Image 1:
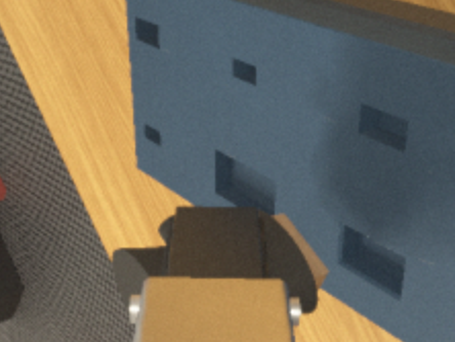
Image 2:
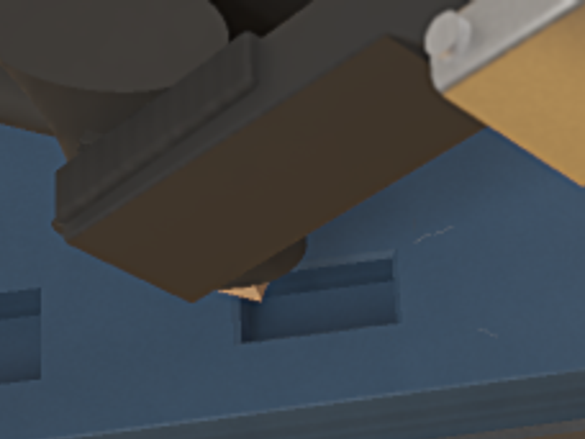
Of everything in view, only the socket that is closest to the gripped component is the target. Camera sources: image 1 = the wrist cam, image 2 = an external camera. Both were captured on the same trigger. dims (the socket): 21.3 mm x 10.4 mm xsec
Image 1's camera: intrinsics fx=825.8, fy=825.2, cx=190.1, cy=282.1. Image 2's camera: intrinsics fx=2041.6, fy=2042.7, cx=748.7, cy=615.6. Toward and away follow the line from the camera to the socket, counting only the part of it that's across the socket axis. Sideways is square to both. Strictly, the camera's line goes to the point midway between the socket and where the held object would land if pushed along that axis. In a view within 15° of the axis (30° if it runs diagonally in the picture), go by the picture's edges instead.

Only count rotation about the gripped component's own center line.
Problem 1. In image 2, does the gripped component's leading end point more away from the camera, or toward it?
away
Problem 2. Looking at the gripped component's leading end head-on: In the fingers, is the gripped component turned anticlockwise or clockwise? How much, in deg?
anticlockwise, 25°
